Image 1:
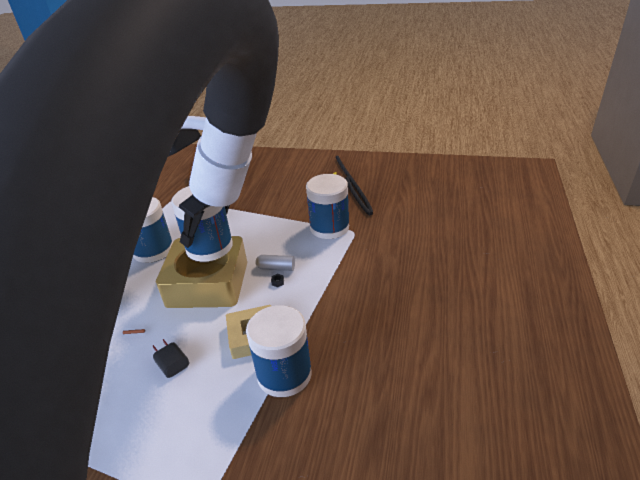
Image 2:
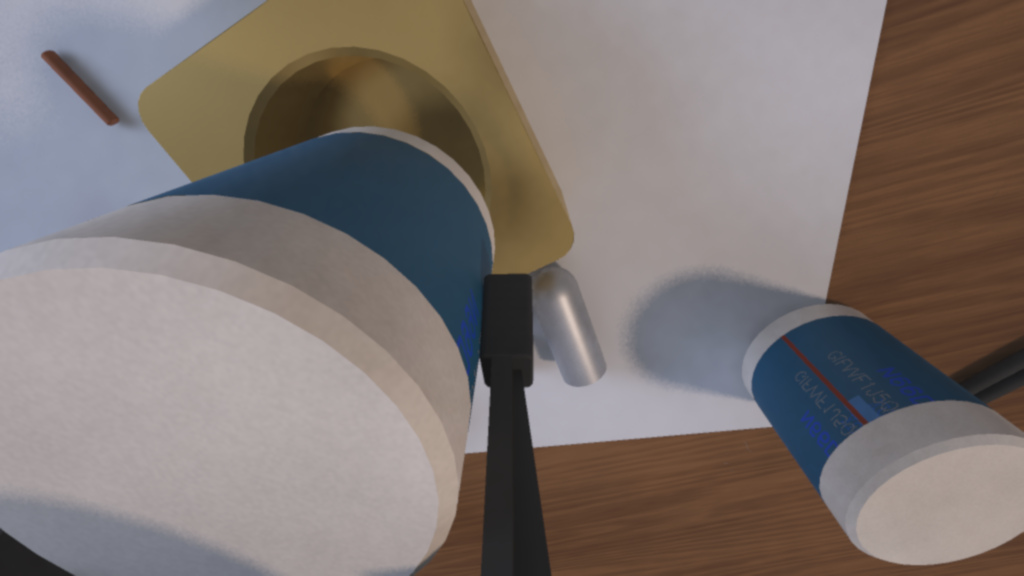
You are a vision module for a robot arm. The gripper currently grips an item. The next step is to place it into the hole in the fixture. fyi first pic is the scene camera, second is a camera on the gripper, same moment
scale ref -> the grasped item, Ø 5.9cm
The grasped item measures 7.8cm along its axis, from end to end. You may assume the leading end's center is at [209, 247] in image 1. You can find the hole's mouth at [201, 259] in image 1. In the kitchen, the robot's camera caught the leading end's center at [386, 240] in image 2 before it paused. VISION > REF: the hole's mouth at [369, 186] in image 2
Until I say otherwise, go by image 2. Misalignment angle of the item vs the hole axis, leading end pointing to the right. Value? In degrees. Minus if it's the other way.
0

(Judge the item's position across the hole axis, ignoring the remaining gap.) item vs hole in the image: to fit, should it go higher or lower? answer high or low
high

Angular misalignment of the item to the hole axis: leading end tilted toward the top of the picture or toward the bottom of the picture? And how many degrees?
0°
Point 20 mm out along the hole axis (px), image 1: [198, 247]
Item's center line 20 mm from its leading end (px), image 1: [206, 235]
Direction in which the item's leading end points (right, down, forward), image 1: [0.07, 0.79, 0.61]
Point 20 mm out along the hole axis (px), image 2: [344, 205]
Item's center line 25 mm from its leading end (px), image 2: [355, 281]
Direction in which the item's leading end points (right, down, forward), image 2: [0.02, -0.45, 0.89]
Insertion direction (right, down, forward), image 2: [0.02, -0.45, 0.89]
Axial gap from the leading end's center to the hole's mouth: 16.4 mm
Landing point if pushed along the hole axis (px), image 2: [401, 220]
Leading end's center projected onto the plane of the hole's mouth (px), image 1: [212, 257]
